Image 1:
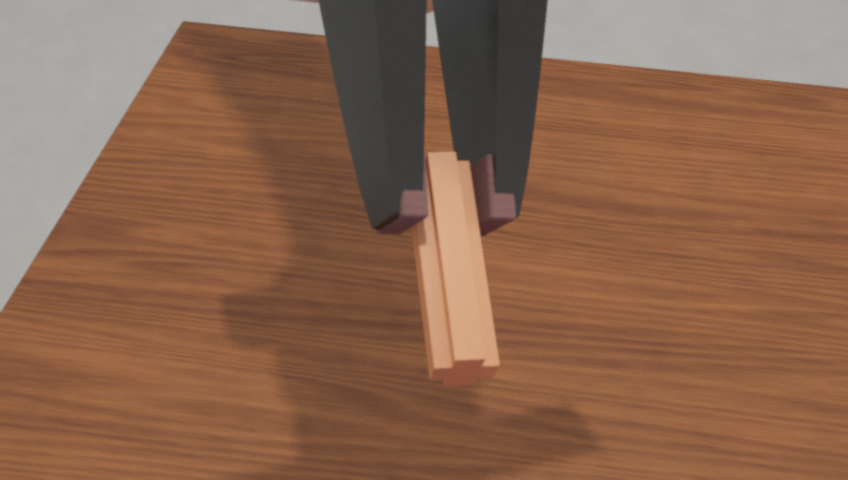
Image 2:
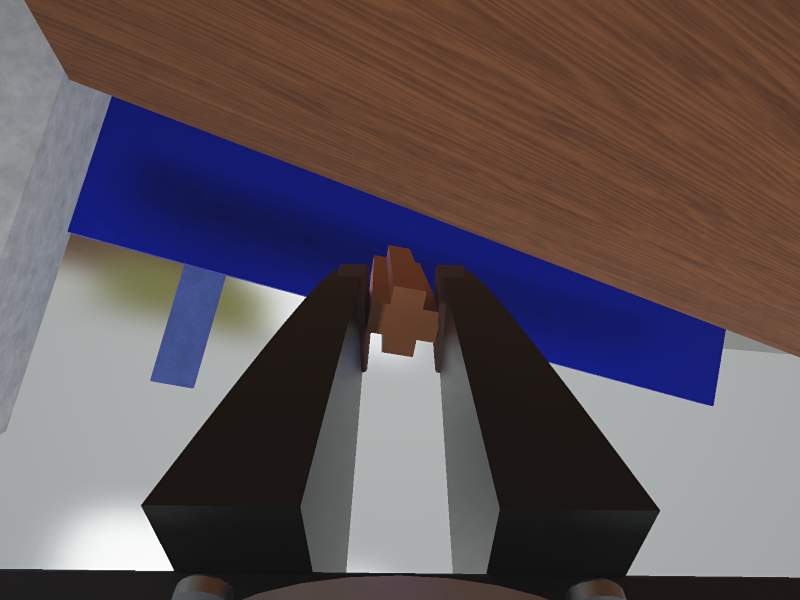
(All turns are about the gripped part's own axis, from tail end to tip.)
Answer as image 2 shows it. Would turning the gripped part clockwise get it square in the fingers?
no
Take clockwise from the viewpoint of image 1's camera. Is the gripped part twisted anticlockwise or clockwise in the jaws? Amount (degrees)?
anticlockwise, 10°
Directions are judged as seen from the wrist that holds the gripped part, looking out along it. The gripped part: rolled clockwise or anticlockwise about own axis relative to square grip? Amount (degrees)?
clockwise, 10°
